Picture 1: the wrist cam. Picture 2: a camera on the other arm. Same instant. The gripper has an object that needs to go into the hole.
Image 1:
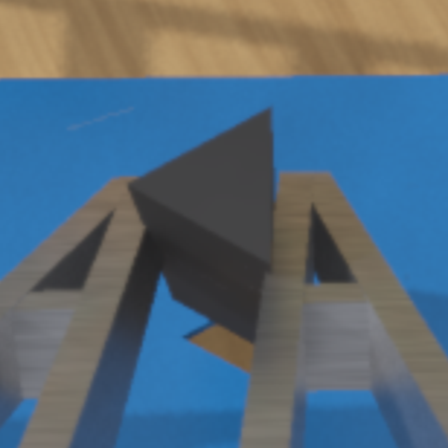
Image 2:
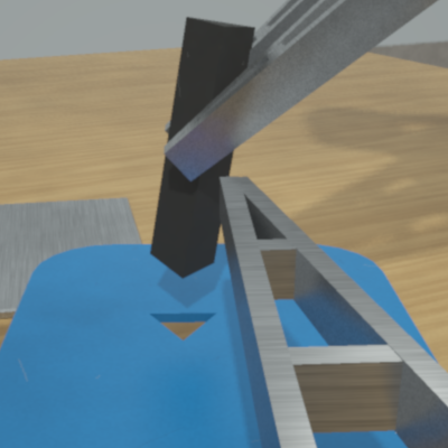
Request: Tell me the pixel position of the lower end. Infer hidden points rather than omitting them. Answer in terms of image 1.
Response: (242, 298)

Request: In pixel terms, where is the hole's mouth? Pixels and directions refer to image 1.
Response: (250, 336)

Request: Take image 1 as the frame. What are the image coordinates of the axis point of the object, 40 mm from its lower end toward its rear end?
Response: (227, 211)

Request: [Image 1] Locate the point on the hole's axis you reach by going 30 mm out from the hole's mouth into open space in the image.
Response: (232, 242)

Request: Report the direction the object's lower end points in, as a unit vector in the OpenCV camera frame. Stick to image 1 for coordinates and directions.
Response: [-0.07, 0.26, 0.96]

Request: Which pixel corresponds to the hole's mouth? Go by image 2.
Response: (182, 322)

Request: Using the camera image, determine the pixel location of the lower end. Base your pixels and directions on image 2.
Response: (182, 264)

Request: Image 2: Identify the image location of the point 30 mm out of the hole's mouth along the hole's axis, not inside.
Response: (182, 185)

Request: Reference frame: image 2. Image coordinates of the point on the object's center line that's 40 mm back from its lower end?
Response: (214, 71)

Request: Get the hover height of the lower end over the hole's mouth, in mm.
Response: 13.0 mm

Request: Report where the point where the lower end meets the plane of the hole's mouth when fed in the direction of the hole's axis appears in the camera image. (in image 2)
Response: (182, 322)

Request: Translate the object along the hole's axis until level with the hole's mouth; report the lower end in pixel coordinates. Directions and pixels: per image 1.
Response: (249, 335)

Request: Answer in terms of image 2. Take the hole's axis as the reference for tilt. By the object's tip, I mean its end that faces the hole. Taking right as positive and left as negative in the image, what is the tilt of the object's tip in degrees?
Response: -9°

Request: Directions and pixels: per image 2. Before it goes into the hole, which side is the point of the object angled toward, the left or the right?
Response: It's angled toward the left.

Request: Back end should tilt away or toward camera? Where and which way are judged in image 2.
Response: toward

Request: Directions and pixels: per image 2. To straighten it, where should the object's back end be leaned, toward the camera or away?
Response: It should be leaned toward the camera.

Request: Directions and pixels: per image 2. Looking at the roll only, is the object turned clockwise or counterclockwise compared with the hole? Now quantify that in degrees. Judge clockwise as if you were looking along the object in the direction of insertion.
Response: 0°

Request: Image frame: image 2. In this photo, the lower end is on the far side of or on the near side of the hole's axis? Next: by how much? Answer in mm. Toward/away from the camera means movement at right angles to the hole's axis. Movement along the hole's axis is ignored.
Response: Near side, 0.2 mm

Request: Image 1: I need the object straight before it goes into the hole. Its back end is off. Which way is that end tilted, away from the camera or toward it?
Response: Toward the camera.

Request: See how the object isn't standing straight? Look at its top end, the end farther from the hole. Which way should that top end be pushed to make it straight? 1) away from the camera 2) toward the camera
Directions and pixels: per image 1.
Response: 1
